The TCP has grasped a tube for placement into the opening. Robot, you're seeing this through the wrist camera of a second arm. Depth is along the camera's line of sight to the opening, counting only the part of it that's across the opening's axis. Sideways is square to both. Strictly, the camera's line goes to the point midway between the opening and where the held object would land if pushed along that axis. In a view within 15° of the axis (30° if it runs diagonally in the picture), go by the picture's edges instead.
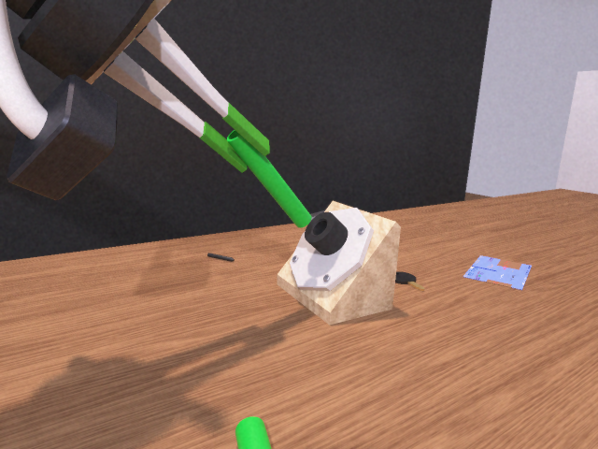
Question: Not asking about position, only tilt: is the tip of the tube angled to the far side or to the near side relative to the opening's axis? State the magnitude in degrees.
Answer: far side, 4°
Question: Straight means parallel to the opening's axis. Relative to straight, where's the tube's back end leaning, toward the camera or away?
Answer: It's leaning toward the camera.
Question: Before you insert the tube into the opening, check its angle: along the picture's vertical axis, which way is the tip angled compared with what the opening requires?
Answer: Down
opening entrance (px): [319, 227]
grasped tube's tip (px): [303, 220]
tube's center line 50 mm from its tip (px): [269, 177]
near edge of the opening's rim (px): [322, 230]
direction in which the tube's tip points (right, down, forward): [0.51, 0.63, 0.59]
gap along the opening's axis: 0.0161 m
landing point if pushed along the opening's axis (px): [316, 232]
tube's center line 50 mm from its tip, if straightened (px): [261, 181]
